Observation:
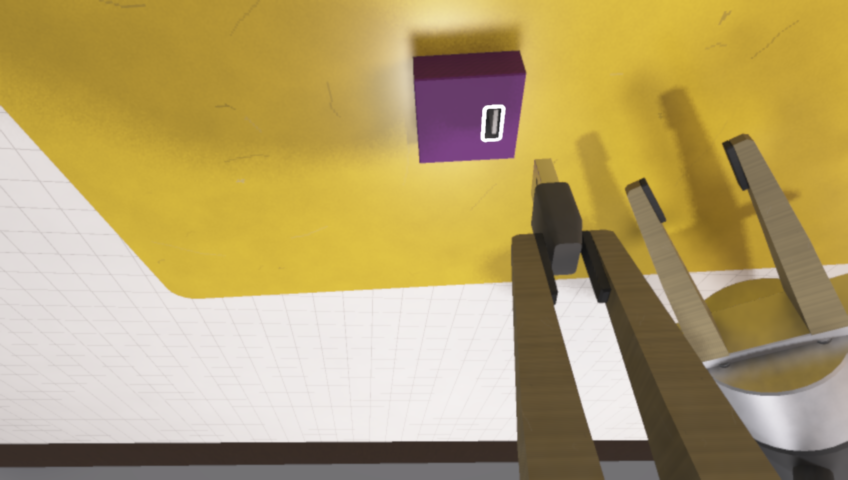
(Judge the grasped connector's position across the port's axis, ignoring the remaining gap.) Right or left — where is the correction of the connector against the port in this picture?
Left

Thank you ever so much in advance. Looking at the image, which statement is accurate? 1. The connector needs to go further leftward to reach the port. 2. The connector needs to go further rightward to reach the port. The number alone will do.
1

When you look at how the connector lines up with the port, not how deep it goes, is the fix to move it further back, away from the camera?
Yes

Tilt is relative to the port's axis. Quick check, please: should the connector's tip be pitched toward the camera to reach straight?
Yes

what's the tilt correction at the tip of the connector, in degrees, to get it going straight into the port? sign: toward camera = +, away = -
+8°

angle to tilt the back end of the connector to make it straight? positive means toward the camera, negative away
-8°
